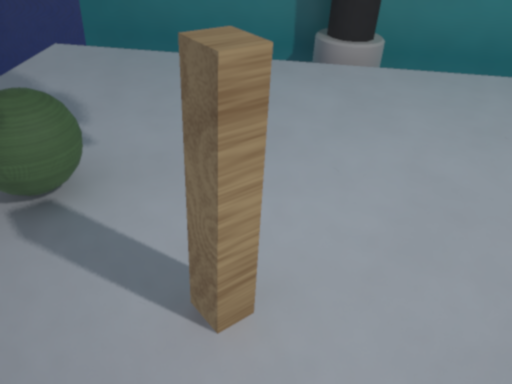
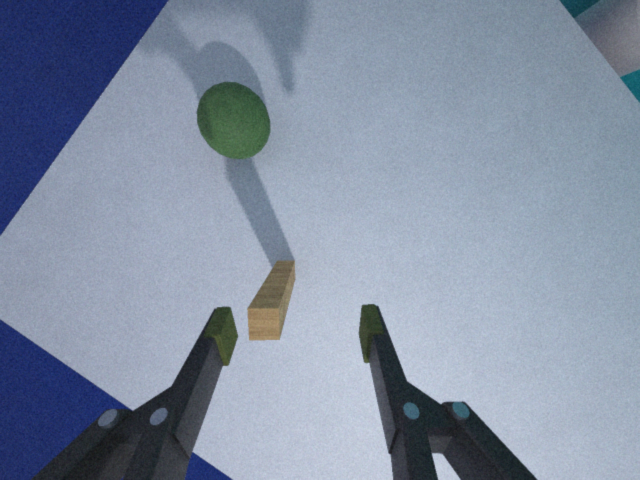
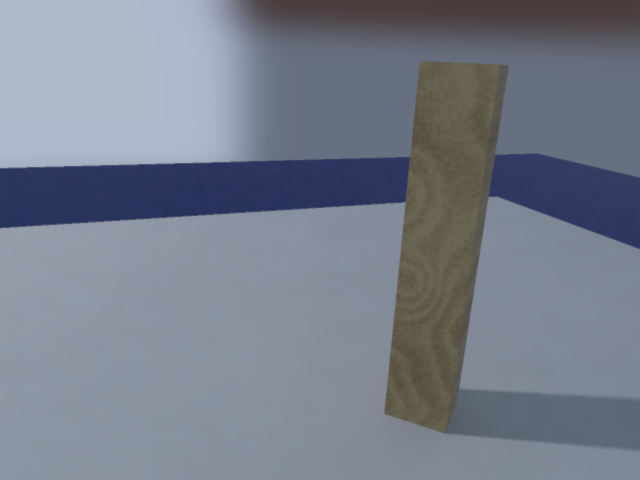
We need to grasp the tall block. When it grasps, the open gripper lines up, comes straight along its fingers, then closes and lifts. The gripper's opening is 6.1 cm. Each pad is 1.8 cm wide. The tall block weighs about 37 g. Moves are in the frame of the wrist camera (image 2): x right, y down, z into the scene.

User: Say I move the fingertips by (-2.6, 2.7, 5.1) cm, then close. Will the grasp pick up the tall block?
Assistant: Yes

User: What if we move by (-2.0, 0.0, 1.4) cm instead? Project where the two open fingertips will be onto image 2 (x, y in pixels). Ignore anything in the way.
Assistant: (206, 313) and (318, 311)

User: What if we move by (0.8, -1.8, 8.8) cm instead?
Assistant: (280, 266) and (352, 265)

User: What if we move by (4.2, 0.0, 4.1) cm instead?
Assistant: (320, 301) and (413, 299)

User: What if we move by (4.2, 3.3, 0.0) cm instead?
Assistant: (320, 389) and (444, 387)
